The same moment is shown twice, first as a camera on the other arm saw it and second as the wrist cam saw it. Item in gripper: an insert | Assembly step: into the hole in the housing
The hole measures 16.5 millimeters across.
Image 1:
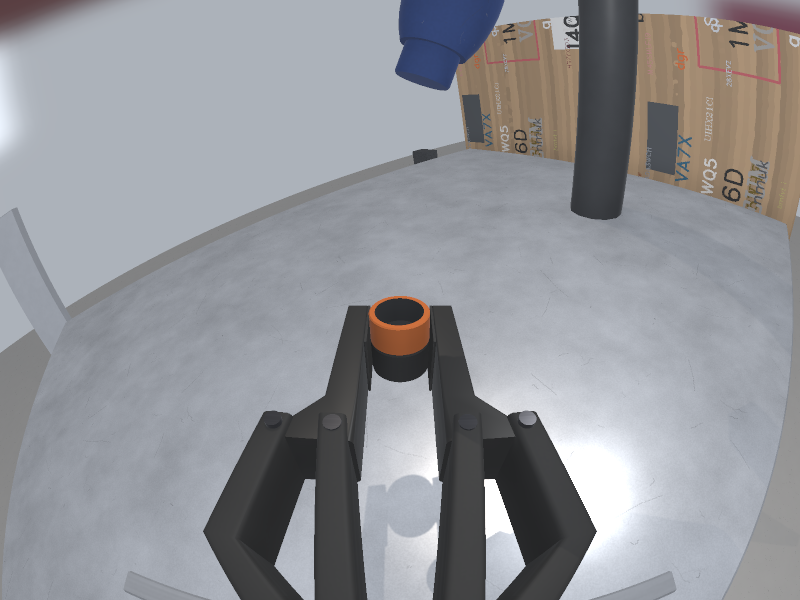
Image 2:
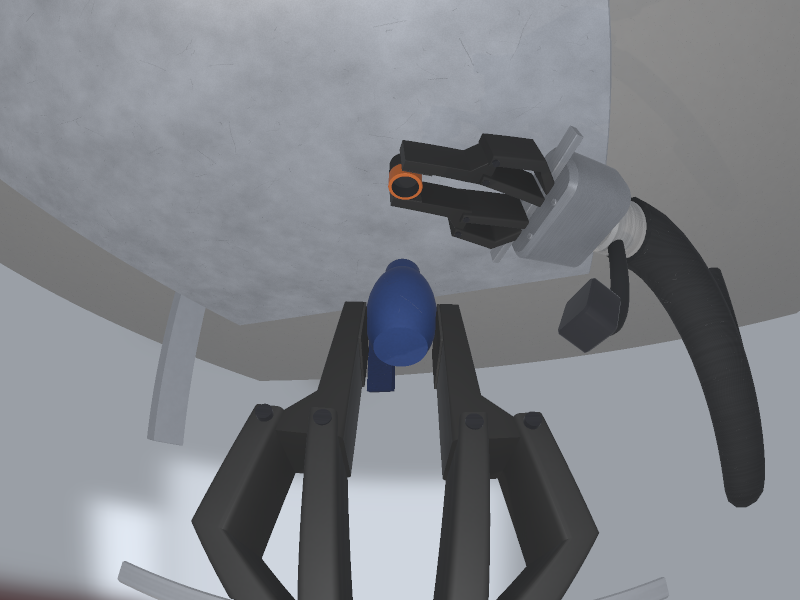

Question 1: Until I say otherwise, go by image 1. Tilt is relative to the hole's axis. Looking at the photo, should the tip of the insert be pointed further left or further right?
It should be pointed further right.
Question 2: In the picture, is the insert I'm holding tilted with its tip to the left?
Yes
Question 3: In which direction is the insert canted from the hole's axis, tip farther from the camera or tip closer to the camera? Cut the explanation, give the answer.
closer
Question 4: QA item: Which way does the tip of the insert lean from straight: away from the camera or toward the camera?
The tip leans 6° toward the camera.
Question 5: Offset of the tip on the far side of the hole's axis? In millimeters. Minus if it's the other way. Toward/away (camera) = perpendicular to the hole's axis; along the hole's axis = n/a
3.0
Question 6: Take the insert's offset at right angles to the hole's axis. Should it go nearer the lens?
Yes
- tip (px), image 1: [421, 81]
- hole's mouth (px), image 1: [399, 311]
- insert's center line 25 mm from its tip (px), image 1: [450, 5]
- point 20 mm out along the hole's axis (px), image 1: [397, 256]
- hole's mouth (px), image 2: [405, 187]
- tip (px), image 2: [402, 273]
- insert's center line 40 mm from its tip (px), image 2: [400, 332]
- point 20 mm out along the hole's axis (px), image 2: [405, 209]
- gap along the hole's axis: 71.5 mm
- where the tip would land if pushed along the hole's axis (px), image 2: [403, 176]
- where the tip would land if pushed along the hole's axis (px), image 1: [421, 306]
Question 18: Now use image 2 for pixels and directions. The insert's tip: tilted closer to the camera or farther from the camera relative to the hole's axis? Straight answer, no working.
farther
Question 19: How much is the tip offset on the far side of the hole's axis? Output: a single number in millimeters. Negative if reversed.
-7.9
